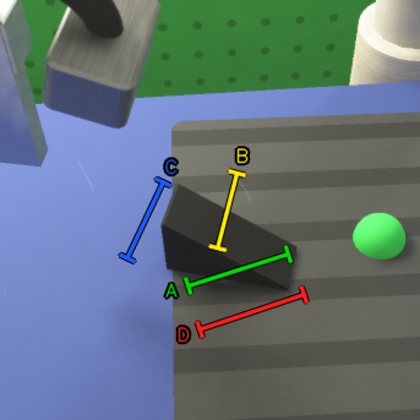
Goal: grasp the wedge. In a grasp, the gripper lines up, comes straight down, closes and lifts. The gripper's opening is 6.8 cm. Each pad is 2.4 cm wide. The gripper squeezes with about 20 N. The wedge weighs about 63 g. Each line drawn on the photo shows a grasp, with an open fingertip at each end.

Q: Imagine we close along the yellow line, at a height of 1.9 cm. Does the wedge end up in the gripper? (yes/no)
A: no
